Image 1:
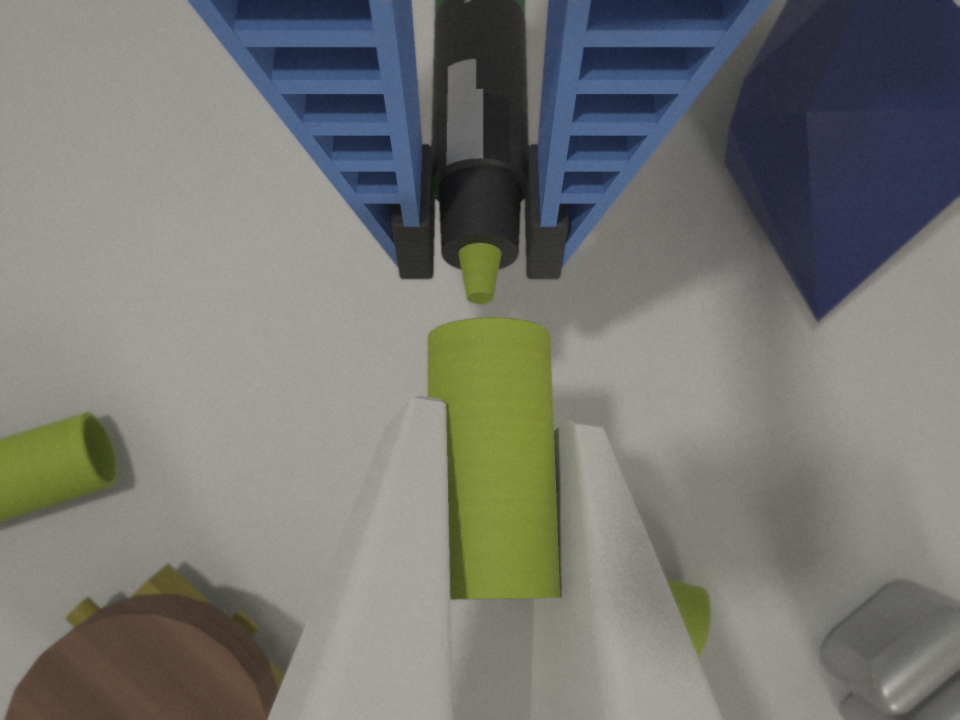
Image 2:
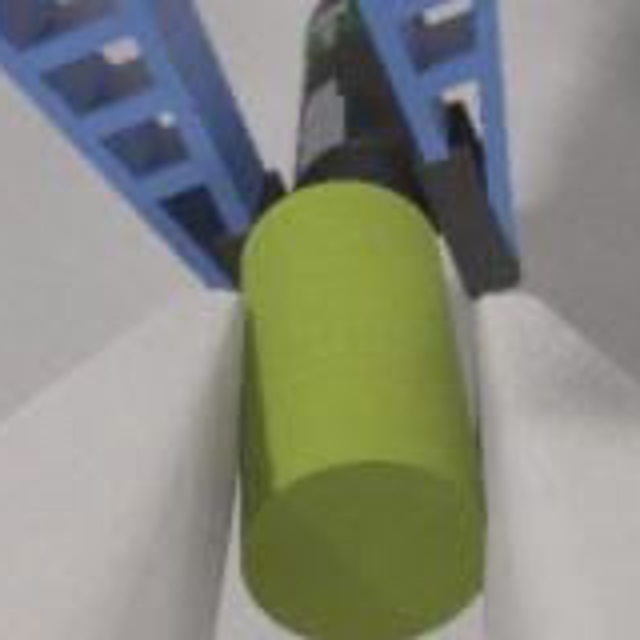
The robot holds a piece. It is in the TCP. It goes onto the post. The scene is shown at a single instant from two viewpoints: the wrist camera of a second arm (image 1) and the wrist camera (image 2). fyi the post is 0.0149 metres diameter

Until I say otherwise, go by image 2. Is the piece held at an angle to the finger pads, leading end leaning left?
yes
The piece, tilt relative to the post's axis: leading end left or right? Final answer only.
left
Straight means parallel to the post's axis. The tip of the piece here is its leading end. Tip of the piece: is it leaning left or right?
Left.
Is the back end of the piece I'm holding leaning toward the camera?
No.
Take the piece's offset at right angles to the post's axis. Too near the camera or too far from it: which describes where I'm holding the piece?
Too near the camera.
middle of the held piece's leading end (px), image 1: (488, 335)
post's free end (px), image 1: (480, 298)
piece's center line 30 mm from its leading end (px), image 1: (492, 533)
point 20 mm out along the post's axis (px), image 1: (480, 409)
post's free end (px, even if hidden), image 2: (368, 300)
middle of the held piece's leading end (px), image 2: (341, 265)
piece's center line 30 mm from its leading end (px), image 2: (360, 476)
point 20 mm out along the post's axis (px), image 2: (368, 403)
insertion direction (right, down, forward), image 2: [0.00, -0.44, 0.90]
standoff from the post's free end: 11.5 mm
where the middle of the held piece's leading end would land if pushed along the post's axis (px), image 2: (343, 213)
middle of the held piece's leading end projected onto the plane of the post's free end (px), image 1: (488, 269)
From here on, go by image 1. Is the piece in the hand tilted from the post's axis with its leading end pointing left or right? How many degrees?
left, 1°
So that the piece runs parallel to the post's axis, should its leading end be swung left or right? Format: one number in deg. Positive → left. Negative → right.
-1
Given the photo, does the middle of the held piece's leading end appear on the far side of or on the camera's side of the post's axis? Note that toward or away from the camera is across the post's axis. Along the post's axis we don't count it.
camera's side
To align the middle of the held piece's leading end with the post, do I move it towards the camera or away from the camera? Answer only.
away
